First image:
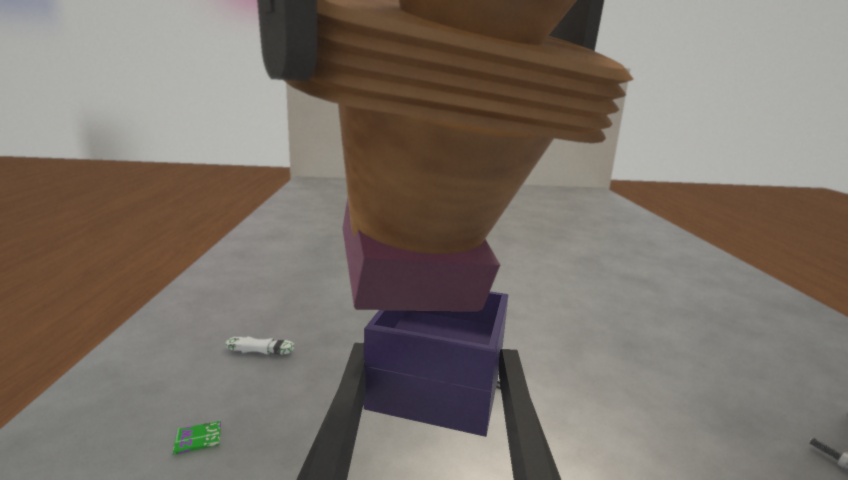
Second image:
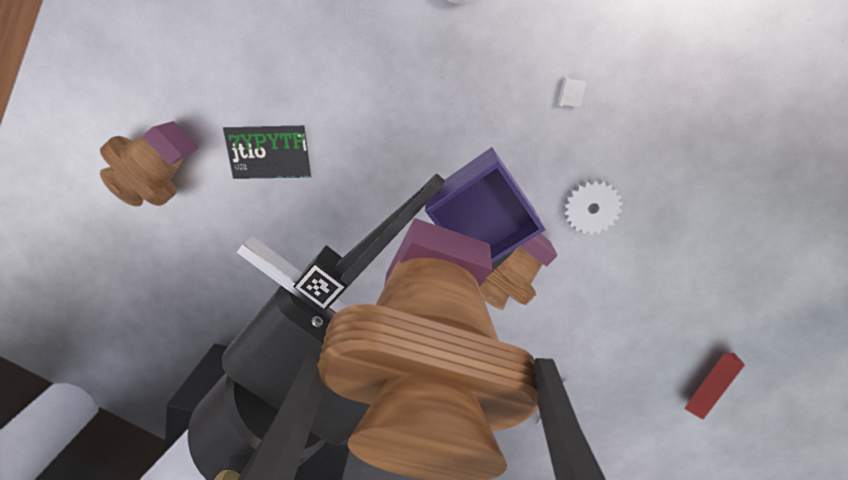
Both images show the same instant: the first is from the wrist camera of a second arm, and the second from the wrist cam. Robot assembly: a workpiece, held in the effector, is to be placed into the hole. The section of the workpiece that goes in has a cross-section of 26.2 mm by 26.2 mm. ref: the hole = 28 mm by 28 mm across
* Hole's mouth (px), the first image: (442, 308)
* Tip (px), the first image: (406, 270)
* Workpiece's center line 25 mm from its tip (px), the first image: (434, 167)
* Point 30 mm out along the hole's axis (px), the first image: (450, 197)
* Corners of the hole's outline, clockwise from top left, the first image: (407, 280), (501, 295), (488, 345), (373, 324)
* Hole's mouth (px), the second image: (485, 220)
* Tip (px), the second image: (436, 256)
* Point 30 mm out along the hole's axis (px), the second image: (493, 256)
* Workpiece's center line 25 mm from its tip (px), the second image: (434, 315)
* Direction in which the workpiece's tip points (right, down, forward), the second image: [0.04, -0.65, 0.76]
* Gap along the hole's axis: 17.0 mm
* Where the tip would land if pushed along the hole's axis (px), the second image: (437, 237)
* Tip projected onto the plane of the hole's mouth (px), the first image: (404, 339)
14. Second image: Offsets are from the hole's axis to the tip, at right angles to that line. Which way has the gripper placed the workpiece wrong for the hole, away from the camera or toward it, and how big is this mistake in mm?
Away from the camera, 4.8 mm.
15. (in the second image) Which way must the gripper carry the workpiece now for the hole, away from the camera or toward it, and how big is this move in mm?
Toward the camera, 4.8 mm.
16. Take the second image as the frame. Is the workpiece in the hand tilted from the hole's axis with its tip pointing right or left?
Right
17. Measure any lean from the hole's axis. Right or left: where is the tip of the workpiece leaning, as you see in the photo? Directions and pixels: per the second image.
right
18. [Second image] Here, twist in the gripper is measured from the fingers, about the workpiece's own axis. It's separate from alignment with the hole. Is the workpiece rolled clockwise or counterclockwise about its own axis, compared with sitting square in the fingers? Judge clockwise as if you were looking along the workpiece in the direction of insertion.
Clockwise
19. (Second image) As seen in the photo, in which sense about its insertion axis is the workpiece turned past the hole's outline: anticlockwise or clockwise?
anticlockwise
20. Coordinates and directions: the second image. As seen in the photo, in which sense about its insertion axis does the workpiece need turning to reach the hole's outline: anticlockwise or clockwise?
clockwise
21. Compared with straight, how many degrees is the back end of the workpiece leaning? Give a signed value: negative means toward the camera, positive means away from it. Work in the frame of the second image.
+18°
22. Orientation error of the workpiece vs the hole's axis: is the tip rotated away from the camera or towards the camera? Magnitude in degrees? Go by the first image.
14 degrees away
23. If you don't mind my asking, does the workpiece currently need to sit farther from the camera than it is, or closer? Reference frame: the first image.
farther
